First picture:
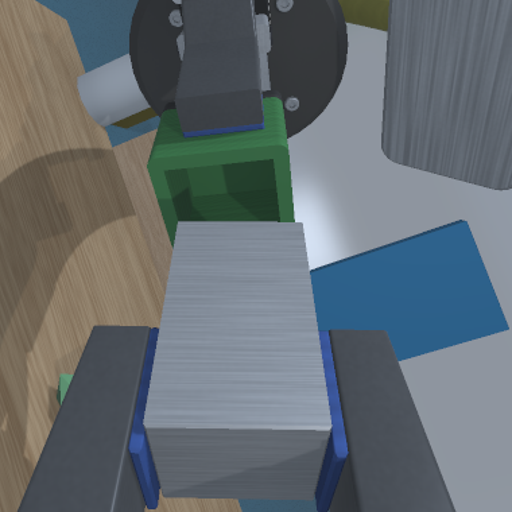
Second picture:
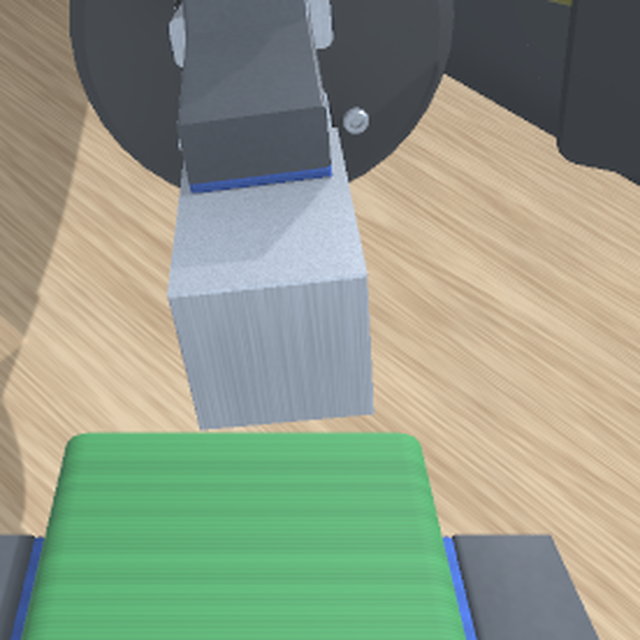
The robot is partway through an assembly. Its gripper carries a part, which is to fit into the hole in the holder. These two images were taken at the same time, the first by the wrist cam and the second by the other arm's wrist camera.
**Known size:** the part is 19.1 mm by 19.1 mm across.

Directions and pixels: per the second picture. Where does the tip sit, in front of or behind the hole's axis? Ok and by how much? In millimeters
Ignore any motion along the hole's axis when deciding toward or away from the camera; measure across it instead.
3.4 mm in front
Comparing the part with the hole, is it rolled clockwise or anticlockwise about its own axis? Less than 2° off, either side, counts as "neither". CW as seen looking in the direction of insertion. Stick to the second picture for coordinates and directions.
clockwise
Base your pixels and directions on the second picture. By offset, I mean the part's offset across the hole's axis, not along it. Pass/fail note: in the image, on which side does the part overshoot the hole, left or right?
Right
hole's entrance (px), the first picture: (226, 207)
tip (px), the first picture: (240, 263)
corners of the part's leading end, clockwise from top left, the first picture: (178, 220), (302, 220), (293, 300), (187, 299)
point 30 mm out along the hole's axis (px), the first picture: (219, 333)
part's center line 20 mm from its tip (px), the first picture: (238, 375)
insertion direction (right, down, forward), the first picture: [0.02, -0.61, 0.79]
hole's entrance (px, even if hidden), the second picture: (243, 542)
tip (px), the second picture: (277, 359)
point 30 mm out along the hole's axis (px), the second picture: (243, 317)
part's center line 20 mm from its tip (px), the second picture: (271, 248)
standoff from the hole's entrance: 19.1 mm
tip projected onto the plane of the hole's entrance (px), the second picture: (284, 516)
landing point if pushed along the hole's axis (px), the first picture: (241, 192)
